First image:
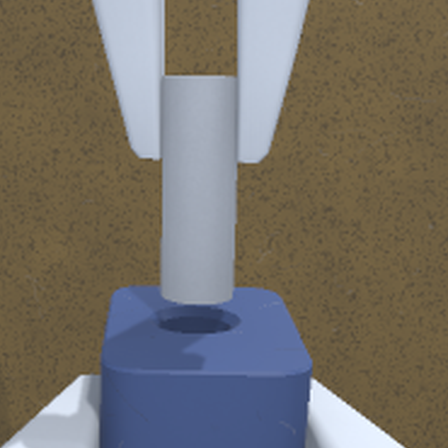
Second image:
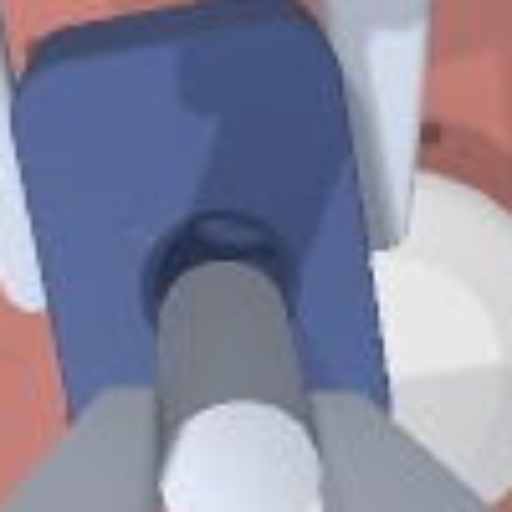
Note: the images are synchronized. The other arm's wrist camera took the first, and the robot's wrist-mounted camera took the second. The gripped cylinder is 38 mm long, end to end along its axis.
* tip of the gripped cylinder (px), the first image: (196, 294)
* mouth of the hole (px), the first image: (194, 319)
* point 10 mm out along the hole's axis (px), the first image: (196, 262)
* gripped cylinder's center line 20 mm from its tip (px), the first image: (199, 180)
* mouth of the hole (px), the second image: (220, 288)
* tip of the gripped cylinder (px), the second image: (222, 322)
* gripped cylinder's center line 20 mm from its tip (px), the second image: (231, 396)
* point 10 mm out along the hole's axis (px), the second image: (224, 320)
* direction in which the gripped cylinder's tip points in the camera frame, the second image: [0.12, -0.26, 0.96]
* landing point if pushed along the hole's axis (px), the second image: (221, 310)
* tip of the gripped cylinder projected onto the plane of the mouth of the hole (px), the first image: (196, 315)
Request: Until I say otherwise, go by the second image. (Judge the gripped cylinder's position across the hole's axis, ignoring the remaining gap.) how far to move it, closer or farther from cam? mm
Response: closer, 2.3 mm
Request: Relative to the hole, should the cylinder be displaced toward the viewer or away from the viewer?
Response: Toward the viewer
